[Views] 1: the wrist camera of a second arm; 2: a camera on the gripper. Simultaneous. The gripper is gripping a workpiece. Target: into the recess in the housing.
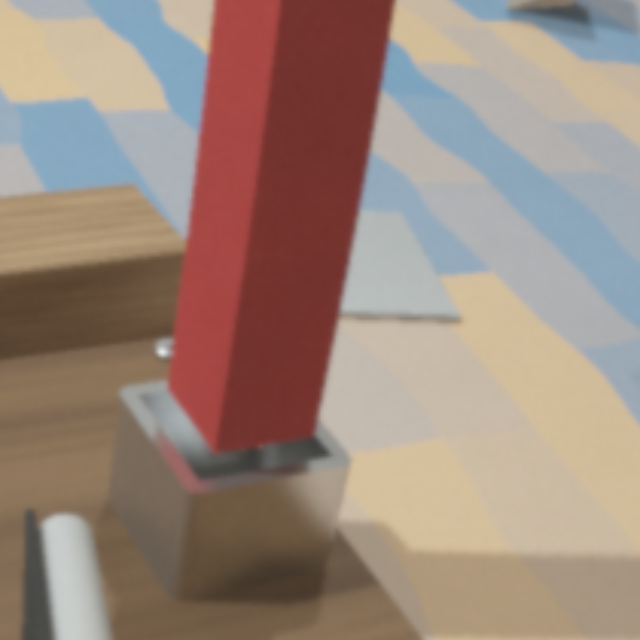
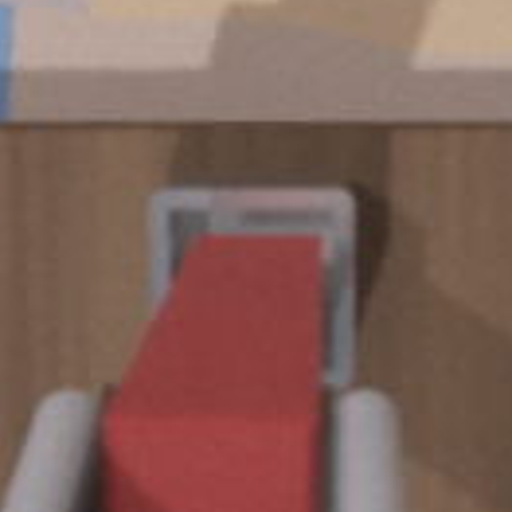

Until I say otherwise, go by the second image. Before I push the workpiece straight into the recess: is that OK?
Yes. It's lined up and straight, so guide it straight in.
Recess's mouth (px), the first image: [234, 425]
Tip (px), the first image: [239, 416]
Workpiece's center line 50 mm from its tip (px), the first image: [296, 46]
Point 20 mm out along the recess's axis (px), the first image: [256, 290]
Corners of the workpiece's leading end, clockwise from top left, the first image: [173, 395], [261, 381], [306, 437], [215, 453]
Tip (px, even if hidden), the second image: [260, 294]
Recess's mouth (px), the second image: [252, 290]
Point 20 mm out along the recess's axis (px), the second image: [242, 324]
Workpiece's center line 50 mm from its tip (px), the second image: [237, 403]
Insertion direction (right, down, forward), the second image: [0.00, -0.18, 0.98]
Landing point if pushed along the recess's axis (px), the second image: [261, 291]
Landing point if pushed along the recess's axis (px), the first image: [237, 430]
